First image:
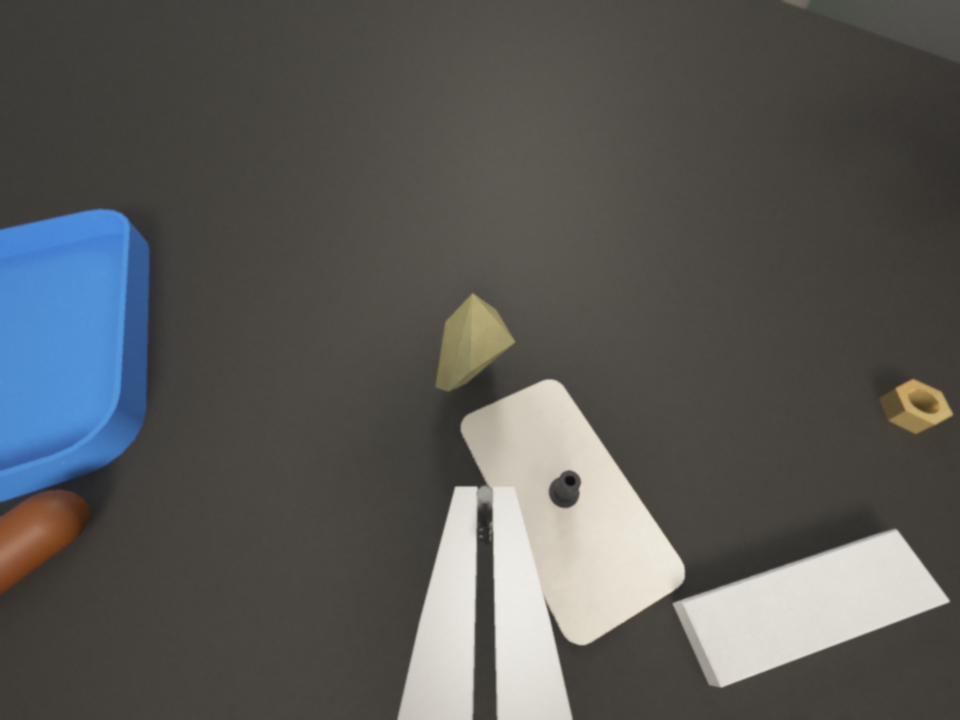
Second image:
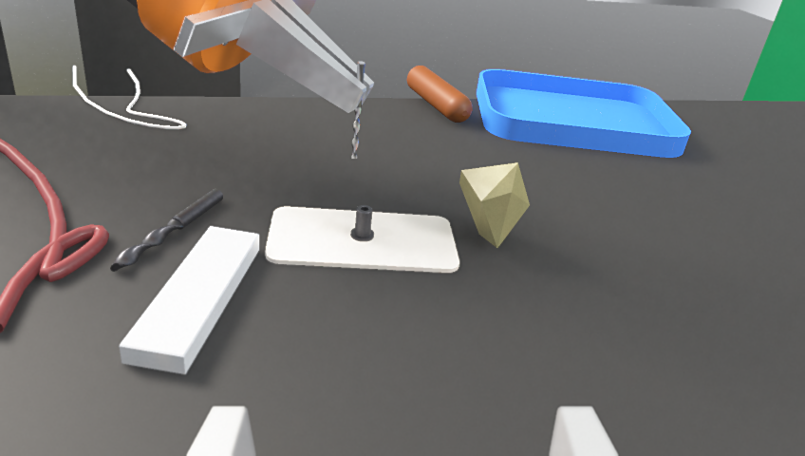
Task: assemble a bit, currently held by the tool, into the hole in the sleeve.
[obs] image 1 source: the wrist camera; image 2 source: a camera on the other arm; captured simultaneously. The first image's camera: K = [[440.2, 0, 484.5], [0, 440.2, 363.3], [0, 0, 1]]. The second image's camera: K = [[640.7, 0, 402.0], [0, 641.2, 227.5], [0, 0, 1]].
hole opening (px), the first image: [570, 480]
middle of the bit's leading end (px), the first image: [484, 540]
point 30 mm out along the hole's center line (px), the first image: [585, 451]
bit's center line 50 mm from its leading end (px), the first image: [484, 498]
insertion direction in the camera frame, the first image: [0.00, 0.53, 0.85]
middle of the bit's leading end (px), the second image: [353, 158]
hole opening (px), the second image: [364, 208]
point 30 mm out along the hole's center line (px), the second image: [369, 155]
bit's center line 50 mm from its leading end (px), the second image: [360, 69]
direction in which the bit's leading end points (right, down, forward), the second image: [-0.11, 0.85, 0.51]
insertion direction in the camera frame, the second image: [-0.11, 0.85, 0.51]
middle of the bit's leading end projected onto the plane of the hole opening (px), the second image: [352, 173]
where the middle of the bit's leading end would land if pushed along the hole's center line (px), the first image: [484, 545]
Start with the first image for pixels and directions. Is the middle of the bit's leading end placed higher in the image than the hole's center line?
no
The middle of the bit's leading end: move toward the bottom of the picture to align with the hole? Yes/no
no
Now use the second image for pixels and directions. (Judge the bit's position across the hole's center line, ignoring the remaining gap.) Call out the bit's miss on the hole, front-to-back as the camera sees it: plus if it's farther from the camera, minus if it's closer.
+38.4 mm
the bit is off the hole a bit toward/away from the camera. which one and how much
away, 38.4 mm
